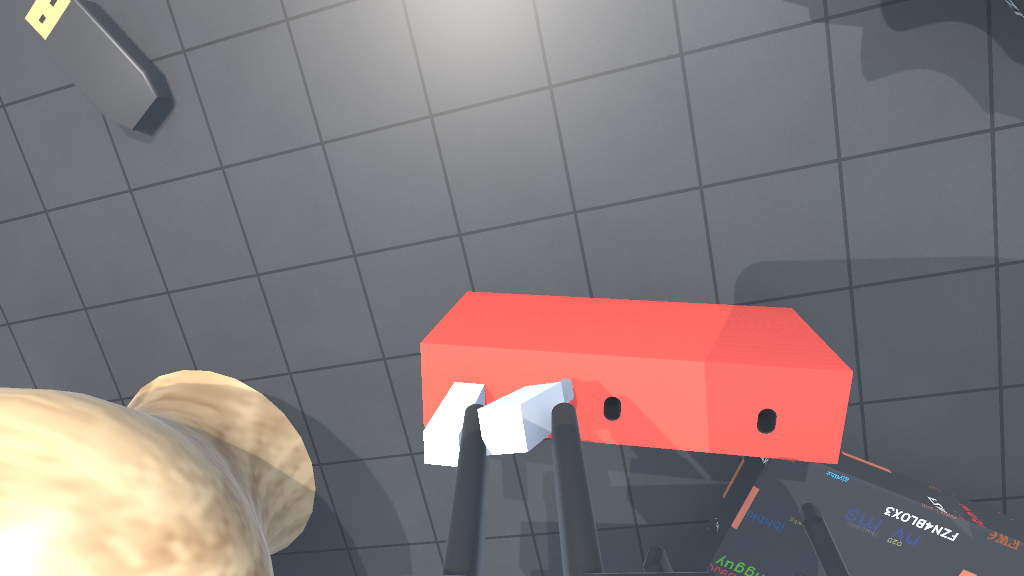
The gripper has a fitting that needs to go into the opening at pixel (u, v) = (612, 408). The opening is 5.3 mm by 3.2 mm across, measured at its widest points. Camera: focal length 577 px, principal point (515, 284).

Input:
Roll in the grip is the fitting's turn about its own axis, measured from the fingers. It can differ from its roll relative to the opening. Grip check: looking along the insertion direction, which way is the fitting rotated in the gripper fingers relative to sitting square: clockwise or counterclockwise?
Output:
Counterclockwise
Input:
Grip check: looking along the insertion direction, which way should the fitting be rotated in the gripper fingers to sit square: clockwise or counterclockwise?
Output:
Clockwise
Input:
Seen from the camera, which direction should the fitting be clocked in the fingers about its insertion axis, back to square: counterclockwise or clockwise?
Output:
clockwise
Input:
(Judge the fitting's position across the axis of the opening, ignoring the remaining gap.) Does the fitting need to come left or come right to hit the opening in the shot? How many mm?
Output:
Right, 9.6 mm
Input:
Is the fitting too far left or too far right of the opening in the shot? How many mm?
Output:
Left, 9.6 mm
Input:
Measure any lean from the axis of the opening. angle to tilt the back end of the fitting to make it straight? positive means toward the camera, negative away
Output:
-14°
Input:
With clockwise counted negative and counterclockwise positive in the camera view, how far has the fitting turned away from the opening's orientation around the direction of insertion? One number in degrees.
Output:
+14°
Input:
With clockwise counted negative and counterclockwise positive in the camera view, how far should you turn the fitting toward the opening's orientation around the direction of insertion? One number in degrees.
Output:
-14°
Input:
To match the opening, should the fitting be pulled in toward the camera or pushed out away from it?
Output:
Pushed out
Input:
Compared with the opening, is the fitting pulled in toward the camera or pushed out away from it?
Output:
Pulled in
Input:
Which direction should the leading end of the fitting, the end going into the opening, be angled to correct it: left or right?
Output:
left
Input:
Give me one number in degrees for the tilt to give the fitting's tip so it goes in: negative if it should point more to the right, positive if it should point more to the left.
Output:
+12°
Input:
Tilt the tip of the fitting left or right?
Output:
Left
